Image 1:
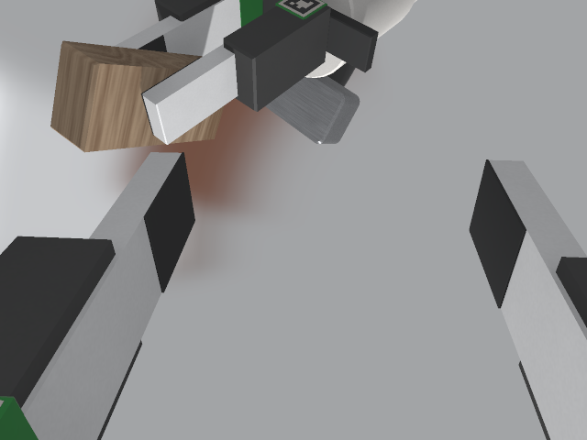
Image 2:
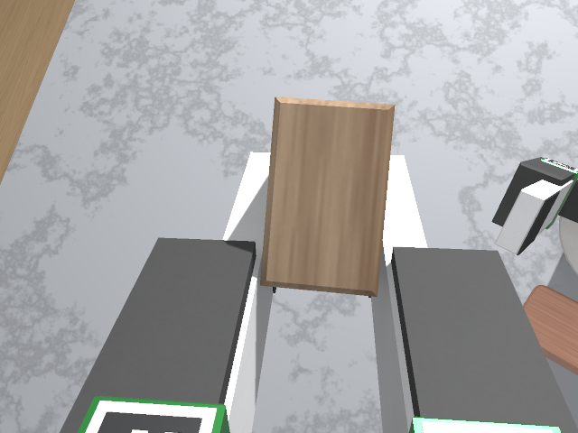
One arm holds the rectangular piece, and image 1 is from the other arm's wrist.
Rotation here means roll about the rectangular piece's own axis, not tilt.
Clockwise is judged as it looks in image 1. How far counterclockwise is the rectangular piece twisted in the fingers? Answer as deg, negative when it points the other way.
3
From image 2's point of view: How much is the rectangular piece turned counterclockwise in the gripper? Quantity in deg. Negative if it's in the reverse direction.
-3
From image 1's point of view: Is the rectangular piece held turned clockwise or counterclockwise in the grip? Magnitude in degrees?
Counterclockwise, 3°
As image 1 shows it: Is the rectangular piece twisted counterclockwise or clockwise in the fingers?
Counterclockwise
